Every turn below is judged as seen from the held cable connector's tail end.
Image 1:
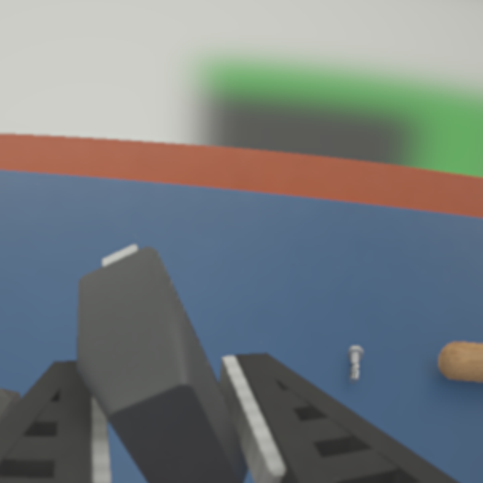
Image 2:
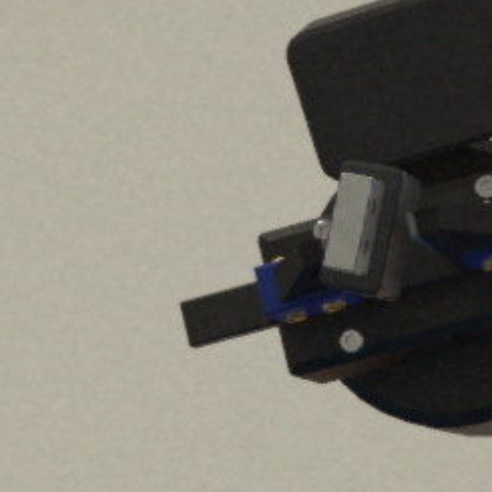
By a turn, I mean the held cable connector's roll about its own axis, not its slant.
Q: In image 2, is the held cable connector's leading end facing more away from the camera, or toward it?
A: Toward

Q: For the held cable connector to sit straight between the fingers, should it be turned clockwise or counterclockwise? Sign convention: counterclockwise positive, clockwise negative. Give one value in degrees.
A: -26
